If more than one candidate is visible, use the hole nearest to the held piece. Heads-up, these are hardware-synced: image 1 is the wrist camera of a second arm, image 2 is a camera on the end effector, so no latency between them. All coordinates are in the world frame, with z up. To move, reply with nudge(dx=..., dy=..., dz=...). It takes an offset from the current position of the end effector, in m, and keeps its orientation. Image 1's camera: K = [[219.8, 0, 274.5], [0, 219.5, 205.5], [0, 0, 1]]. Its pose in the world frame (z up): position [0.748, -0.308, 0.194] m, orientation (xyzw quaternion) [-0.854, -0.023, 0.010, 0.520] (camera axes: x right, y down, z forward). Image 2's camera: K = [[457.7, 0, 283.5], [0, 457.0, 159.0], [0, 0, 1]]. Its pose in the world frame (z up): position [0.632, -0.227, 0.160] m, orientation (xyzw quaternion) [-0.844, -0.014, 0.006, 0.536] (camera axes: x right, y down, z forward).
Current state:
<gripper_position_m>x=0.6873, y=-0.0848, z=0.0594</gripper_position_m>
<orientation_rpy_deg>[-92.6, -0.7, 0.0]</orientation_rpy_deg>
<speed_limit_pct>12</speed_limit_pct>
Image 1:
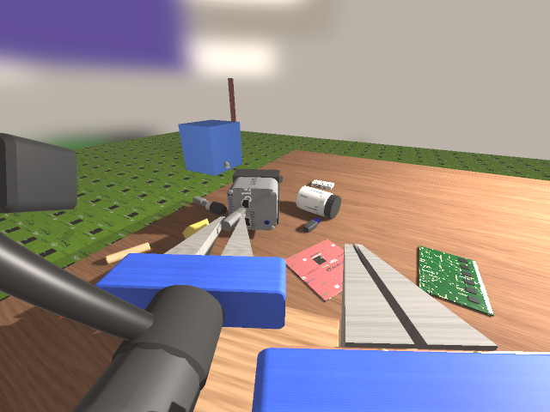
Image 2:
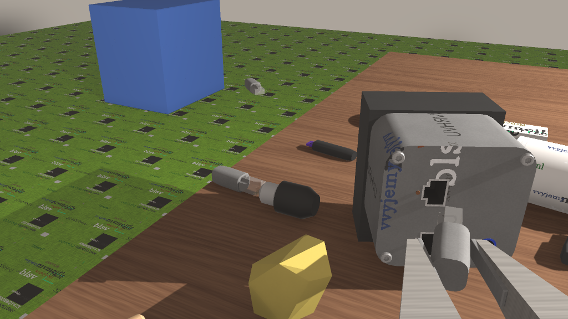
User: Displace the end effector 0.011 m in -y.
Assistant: nudge(dx=0.0000, dy=-0.0110, dz=0.0000)
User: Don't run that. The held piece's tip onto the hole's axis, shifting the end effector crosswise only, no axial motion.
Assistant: nudge(dx=0.0000, dy=0.0000, dz=-0.0002)
